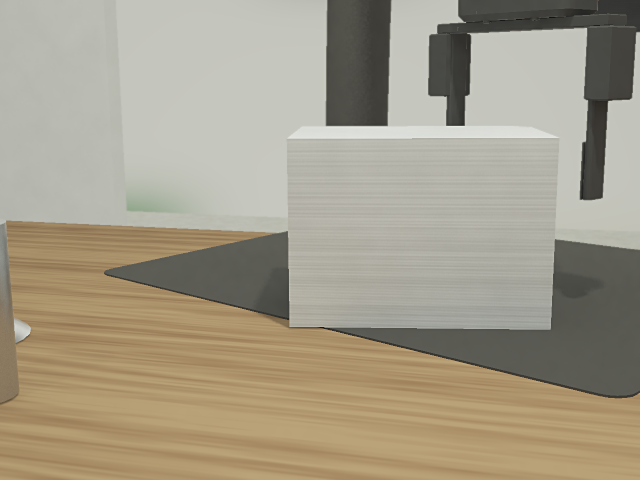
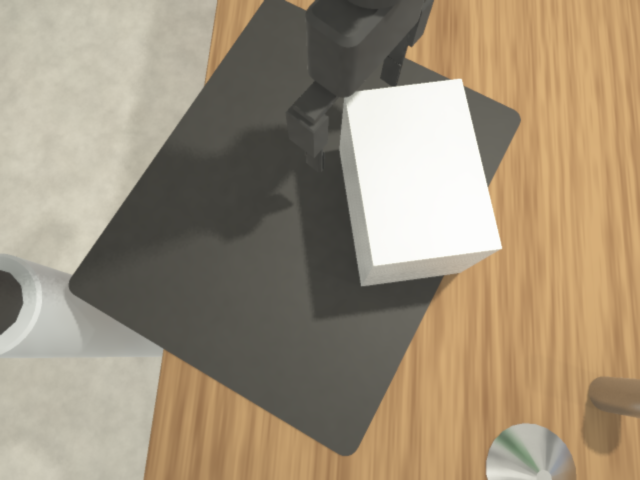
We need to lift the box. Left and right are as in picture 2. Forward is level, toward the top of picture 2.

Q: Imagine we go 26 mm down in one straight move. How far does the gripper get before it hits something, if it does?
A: All the way
